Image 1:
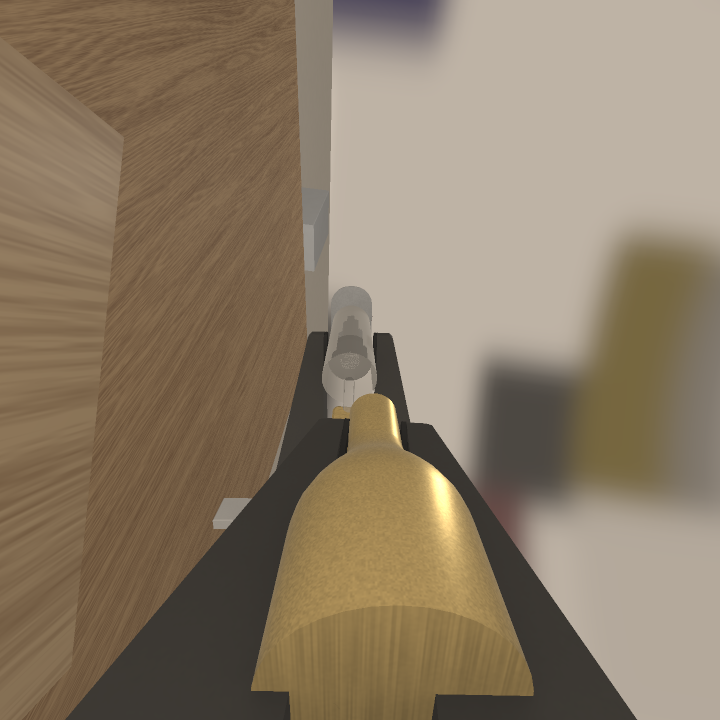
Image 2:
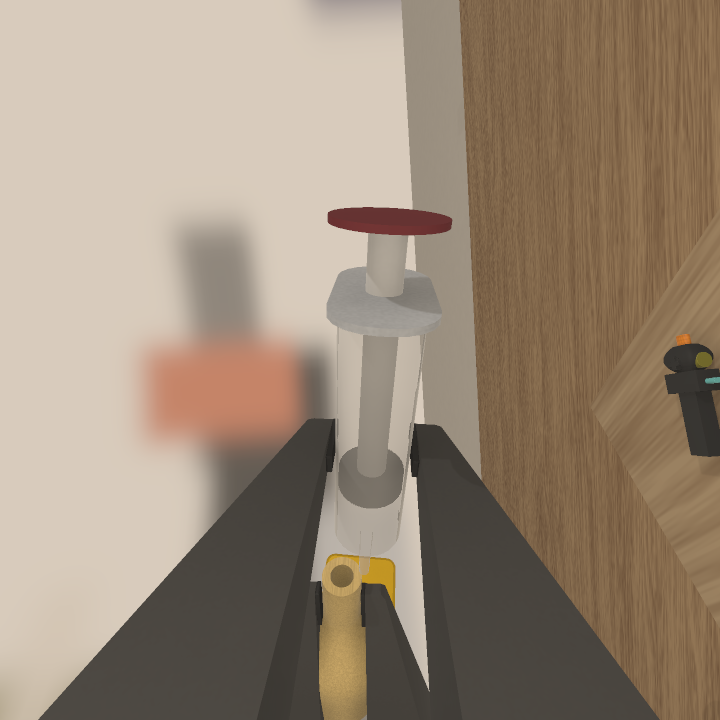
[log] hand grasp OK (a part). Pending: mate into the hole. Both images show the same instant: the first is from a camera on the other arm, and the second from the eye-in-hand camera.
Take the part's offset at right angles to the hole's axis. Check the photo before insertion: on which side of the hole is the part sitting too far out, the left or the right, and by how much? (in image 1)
The left, 7.3 mm
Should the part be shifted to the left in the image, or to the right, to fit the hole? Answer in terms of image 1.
It should be shifted to the right.
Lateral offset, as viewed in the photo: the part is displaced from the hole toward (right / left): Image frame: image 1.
Left
